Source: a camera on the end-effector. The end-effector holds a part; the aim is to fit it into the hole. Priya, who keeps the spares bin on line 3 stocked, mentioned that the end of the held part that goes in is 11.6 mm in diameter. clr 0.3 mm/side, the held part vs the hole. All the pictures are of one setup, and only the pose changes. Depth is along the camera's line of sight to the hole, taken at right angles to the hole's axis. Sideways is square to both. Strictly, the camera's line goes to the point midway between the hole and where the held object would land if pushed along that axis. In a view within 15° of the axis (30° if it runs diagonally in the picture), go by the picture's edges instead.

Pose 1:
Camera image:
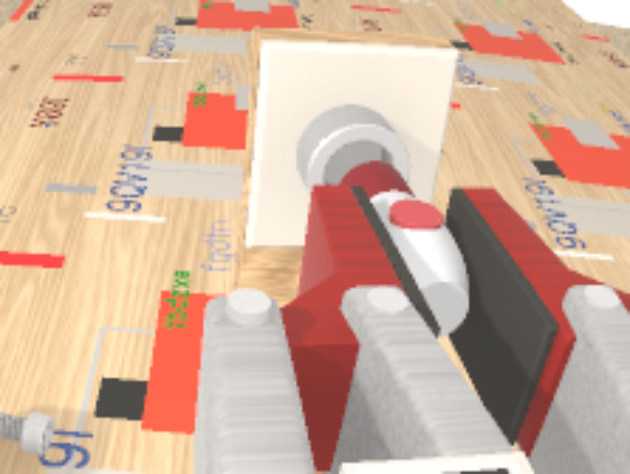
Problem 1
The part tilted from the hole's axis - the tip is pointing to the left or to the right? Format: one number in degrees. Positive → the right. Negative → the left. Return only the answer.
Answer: 0

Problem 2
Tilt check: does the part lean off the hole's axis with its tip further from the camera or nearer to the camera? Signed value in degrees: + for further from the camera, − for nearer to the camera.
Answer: 0

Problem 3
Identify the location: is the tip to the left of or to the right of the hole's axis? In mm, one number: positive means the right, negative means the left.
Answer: 0

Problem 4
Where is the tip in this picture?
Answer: (369,192)

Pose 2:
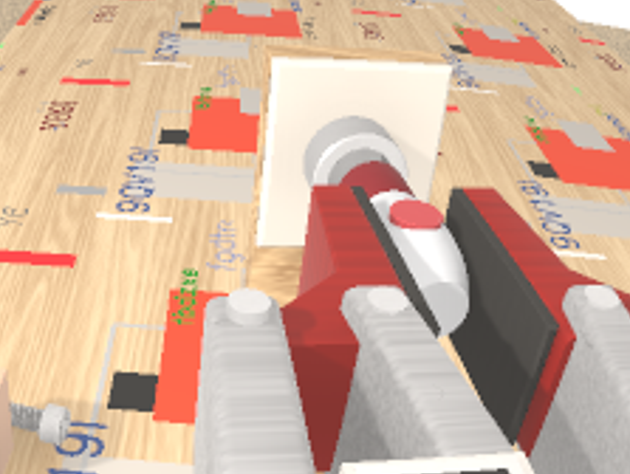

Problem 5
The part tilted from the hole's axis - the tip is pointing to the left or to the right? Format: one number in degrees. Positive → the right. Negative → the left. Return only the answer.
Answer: 0

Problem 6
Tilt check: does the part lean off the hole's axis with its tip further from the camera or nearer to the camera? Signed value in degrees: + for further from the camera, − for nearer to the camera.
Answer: 0

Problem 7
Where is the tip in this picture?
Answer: (369,192)
